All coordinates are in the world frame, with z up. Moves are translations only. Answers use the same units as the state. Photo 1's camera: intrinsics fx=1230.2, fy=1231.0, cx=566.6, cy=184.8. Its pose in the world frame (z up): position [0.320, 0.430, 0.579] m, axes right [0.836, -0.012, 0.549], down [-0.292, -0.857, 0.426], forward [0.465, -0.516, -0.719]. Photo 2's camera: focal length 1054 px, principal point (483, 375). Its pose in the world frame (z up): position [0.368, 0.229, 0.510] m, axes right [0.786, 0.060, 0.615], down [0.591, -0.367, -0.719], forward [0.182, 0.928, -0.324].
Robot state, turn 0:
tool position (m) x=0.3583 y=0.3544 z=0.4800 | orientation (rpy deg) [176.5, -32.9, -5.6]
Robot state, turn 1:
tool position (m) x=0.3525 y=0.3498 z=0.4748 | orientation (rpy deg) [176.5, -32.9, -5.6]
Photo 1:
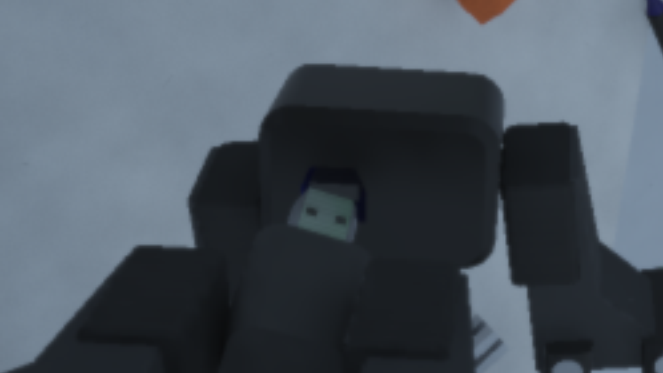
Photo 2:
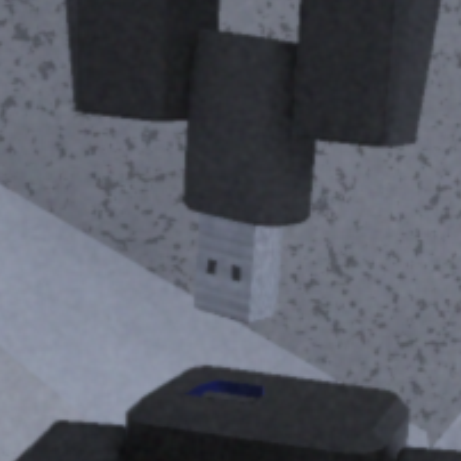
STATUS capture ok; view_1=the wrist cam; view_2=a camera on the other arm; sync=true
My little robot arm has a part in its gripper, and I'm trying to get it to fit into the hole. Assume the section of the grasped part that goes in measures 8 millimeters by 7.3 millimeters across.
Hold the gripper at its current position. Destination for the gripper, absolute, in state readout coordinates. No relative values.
x=0.3525 y=0.3498 z=0.4748
